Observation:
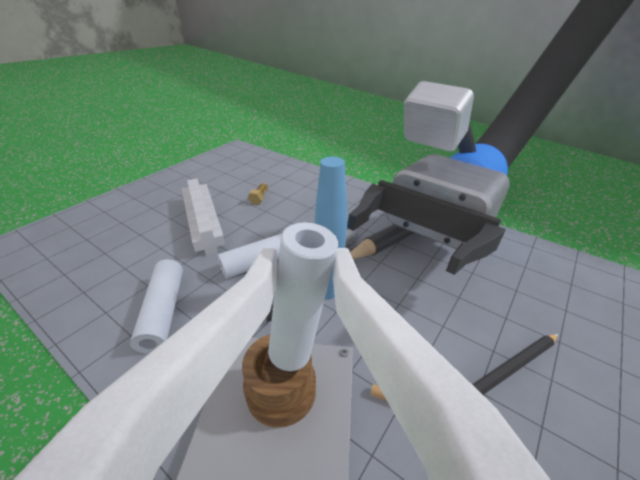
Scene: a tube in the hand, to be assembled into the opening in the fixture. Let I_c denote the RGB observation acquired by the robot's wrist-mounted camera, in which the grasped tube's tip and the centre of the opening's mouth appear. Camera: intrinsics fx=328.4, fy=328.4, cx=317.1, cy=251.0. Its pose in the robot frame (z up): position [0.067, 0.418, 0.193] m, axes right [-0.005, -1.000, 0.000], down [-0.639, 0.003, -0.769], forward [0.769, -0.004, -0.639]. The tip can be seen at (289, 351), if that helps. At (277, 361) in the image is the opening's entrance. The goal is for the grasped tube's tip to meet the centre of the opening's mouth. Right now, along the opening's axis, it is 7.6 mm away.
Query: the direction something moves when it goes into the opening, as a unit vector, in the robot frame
[0.00, 0.00, -1.00]
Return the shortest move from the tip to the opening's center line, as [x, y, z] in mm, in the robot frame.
[-0.9, 6.8, 0.0]
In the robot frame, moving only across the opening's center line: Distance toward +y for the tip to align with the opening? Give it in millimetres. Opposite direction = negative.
7
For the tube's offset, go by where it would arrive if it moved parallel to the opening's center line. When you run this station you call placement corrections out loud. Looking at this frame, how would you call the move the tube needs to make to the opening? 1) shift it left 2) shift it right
1
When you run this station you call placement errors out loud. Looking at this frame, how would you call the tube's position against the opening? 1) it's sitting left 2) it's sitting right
2
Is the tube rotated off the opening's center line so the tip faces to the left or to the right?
left
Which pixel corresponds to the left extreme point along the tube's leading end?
(268, 353)
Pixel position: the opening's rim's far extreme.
(275, 343)
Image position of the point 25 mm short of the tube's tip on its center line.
(295, 320)
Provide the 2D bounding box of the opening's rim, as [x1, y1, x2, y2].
[254, 342, 299, 382]
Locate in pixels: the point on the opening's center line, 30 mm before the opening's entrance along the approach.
(272, 325)
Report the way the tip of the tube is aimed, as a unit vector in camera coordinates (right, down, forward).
[-0.16, 0.76, 0.63]
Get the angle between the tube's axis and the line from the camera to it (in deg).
33
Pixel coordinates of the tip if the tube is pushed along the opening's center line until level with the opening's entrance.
(290, 360)
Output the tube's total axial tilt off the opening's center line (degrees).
9
